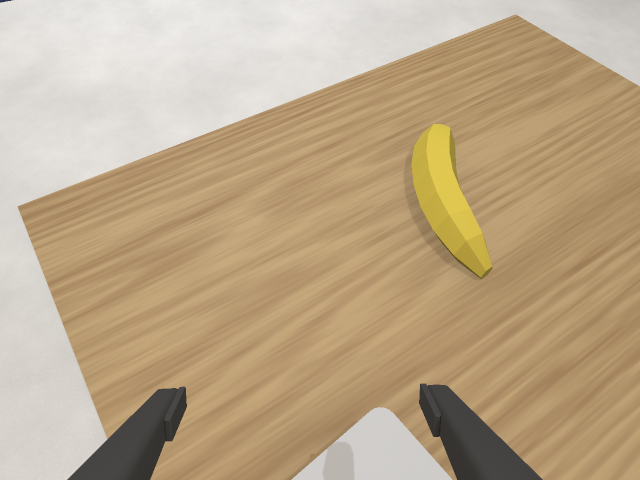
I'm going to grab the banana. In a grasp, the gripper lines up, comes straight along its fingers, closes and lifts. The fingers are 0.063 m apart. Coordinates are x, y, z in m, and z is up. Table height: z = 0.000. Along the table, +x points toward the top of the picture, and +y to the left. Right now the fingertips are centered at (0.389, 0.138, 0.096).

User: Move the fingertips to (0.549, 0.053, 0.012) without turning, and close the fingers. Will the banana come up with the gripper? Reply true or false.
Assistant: true

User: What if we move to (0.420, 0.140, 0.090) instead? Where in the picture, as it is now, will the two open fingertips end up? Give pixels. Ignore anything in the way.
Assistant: (199, 307) and (396, 306)

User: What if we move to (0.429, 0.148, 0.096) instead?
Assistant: (177, 272) and (374, 271)

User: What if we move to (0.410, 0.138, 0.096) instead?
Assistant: (198, 327) and (410, 325)

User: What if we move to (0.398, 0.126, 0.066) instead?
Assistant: (245, 401) and (434, 399)

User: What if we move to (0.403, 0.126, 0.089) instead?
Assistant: (240, 359) and (450, 356)

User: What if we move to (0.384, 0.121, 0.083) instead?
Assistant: (252, 431) and (471, 427)

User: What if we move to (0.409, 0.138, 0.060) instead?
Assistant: (216, 374) and (392, 372)
